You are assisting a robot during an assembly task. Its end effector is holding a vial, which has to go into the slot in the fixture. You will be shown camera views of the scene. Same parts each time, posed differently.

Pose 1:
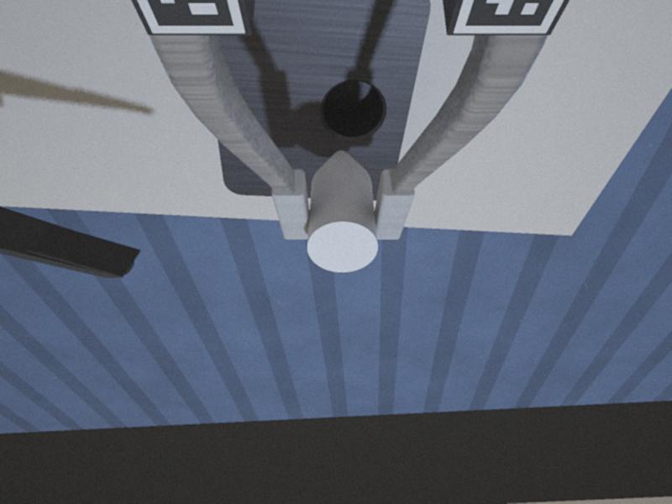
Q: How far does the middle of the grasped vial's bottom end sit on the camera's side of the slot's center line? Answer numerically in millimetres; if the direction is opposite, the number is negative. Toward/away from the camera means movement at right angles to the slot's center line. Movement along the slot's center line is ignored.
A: -13

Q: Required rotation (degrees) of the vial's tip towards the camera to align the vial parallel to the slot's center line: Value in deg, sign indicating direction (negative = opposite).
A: +1.7

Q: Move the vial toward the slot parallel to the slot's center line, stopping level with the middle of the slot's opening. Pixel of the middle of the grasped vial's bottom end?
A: (340, 141)

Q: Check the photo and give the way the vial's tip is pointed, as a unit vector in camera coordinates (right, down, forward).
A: [0.00, -0.71, 0.71]

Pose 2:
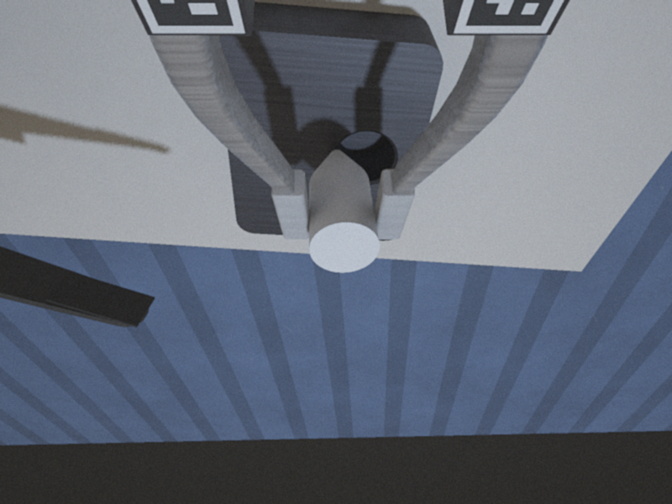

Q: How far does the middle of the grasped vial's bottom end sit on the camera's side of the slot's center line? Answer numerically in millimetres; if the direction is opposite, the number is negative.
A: +3

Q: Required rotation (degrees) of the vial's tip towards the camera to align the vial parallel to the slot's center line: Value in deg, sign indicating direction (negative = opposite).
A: +0.1

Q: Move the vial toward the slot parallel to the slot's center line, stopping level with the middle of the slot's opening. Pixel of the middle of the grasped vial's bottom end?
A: (336, 155)

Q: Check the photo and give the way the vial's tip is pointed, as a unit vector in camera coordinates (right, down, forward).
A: [-0.05, -0.71, 0.70]

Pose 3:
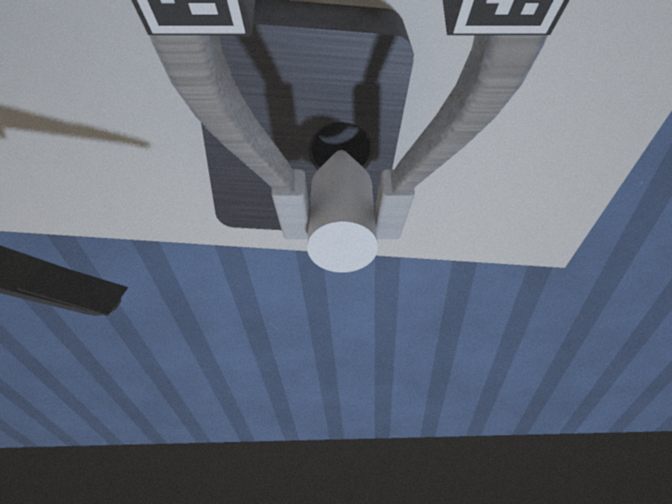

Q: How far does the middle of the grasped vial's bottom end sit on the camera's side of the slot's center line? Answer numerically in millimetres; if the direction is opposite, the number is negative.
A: 0

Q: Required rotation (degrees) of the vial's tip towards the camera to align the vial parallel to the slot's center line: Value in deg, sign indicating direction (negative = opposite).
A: 0.0

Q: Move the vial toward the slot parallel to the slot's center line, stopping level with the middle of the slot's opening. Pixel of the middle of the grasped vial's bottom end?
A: (341, 151)

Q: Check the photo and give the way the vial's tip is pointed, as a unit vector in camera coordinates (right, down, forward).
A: [0.00, -0.71, 0.71]

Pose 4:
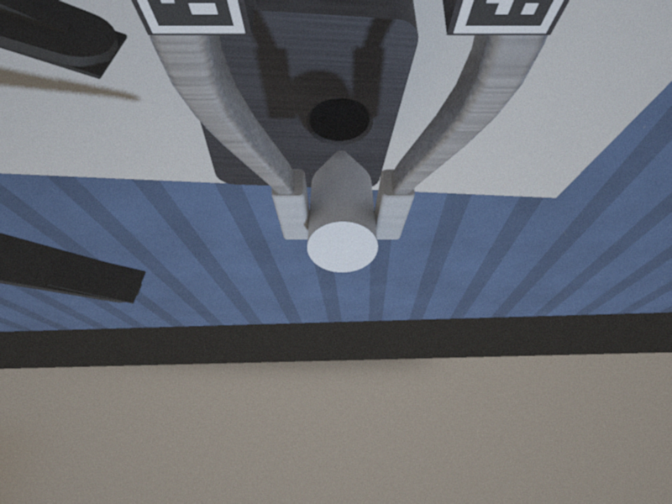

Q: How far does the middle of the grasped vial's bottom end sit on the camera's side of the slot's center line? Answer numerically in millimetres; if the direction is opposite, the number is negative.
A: -7

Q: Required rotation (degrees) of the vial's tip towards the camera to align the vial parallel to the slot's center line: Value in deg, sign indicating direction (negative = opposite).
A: +18.9

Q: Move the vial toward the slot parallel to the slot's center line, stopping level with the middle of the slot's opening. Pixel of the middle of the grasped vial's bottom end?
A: (340, 135)

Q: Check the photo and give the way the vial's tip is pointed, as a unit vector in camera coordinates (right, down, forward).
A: [0.00, -0.71, 0.71]
